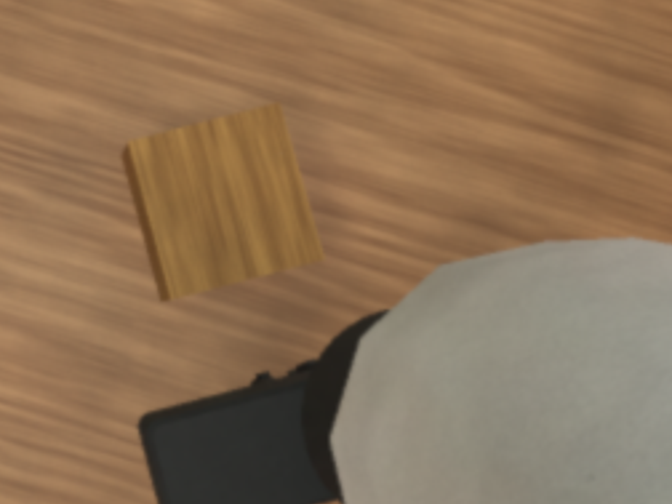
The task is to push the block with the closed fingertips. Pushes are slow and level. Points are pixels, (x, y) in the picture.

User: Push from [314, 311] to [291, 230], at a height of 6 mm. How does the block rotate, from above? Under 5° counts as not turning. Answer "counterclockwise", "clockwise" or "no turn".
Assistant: counterclockwise
